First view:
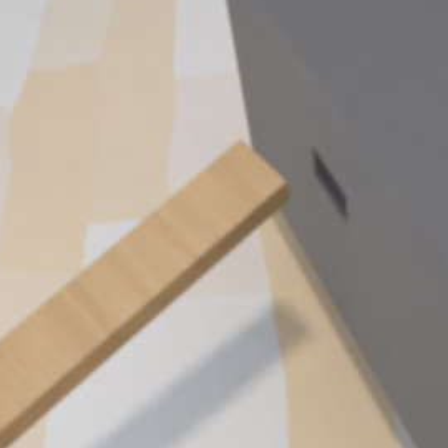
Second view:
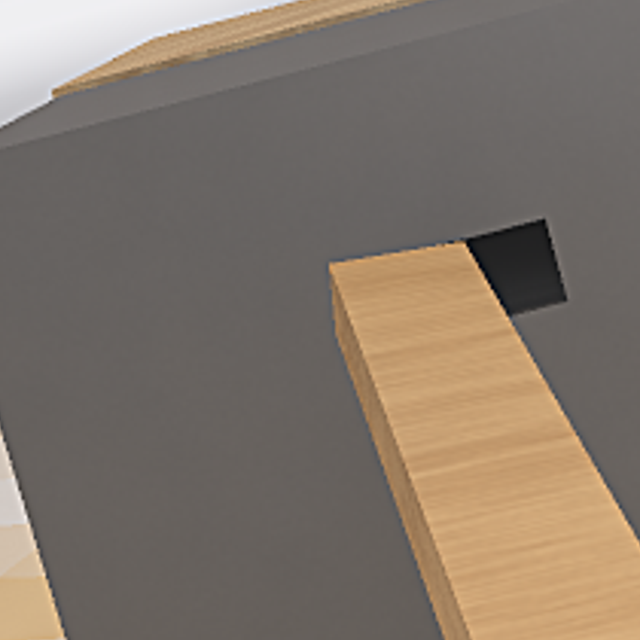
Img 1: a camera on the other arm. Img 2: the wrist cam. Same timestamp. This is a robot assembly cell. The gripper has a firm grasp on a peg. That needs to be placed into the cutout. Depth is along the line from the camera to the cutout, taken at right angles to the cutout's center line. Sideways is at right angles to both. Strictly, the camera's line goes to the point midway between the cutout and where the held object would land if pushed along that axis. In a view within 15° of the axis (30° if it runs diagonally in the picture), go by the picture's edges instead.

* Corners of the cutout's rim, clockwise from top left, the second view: x=404, y=254, x=545, y=217, x=568, y=301, x=427, y=337
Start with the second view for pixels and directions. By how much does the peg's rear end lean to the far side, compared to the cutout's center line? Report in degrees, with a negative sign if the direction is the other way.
0.6
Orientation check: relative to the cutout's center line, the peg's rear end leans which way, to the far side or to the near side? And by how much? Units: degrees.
0.6° to the far side
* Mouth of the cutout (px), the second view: x=486, y=278
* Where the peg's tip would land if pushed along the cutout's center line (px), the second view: x=413, y=260
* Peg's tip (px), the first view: x=266, y=168
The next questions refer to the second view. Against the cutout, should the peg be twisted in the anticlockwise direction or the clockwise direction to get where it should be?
anticlockwise
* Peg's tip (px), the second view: x=400, y=287
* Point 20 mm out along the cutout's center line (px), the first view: x=223, y=228
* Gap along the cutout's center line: 9.2 mm
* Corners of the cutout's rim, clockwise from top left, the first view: x=311, y=144, x=346, y=197, x=348, y=227, x=314, y=175
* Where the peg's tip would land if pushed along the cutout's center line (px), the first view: x=313, y=150
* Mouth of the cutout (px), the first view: x=329, y=185
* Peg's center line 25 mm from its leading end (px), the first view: x=153, y=264
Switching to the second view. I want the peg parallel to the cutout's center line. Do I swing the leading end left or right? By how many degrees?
19.3° right
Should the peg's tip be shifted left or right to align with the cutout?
Right
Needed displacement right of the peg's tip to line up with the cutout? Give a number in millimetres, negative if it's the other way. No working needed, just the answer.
7.0
